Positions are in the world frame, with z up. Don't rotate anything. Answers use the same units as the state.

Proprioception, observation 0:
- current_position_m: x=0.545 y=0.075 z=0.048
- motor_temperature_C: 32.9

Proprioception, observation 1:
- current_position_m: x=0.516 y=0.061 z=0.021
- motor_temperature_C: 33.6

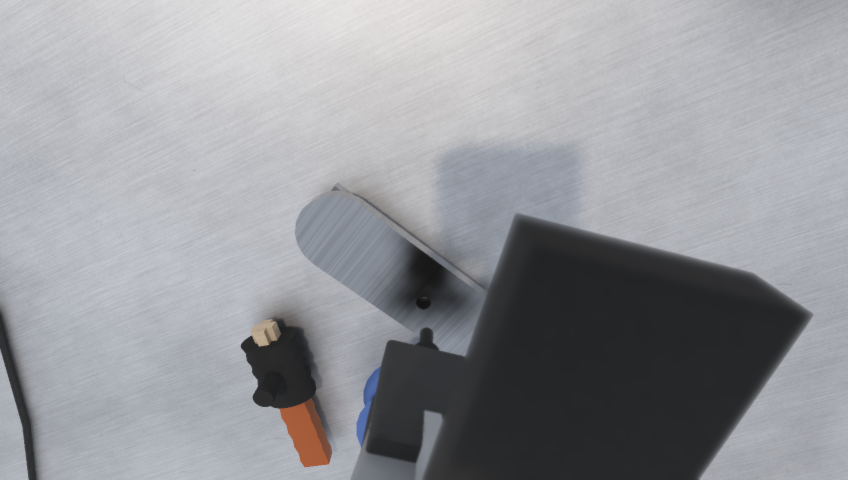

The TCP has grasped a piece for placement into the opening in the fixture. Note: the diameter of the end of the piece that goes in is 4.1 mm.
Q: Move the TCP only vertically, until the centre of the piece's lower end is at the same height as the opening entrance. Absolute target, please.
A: x=0.516 y=0.061 z=0.004
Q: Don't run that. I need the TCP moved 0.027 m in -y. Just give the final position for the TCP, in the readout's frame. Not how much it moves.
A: x=0.516 y=0.034 z=0.021
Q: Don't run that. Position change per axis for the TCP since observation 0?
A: x=-0.029 y=-0.014 z=-0.027
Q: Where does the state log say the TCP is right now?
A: x=0.516 y=0.061 z=0.021
